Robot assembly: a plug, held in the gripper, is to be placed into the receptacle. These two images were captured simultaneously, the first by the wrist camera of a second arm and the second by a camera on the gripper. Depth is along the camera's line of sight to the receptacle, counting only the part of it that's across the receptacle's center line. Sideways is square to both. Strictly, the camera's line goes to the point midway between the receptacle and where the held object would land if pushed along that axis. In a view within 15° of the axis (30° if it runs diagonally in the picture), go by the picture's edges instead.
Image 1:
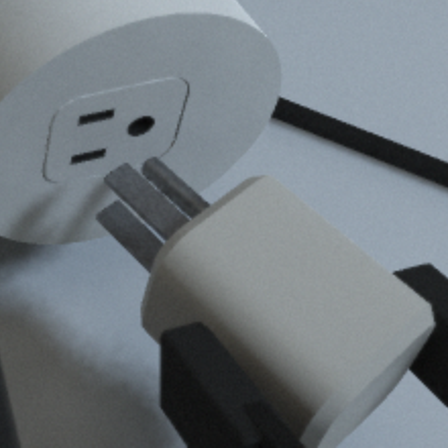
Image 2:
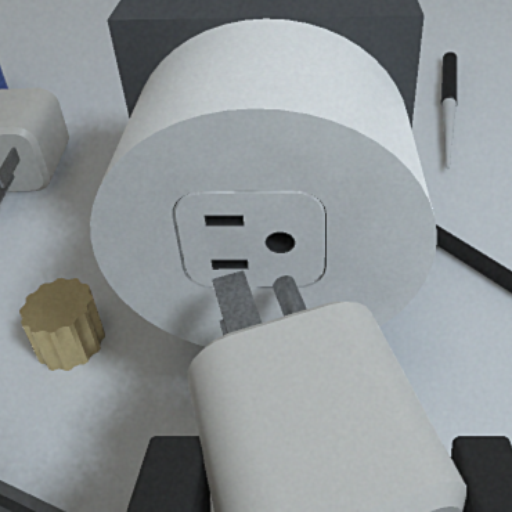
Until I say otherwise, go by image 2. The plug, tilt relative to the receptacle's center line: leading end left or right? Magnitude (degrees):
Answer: 19° left
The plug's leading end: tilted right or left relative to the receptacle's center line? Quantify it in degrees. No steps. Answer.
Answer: 19° left
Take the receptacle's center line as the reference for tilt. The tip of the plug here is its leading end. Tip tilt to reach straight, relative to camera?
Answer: 3° toward the camera.
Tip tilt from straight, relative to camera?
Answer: 3° away from the camera.
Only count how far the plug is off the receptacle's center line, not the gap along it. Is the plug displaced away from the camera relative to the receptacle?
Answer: Yes
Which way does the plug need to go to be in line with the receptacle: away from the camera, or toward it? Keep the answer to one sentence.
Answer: It needs to go toward the camera.
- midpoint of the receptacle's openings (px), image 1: (115, 132)
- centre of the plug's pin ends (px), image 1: (127, 177)
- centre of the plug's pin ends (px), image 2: (255, 290)
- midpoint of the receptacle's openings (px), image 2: (251, 243)
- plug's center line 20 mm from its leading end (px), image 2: (285, 372)
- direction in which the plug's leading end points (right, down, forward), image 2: [-0.33, -0.54, 0.77]
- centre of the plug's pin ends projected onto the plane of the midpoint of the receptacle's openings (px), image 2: (257, 266)
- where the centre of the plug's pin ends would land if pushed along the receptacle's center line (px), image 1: (113, 153)
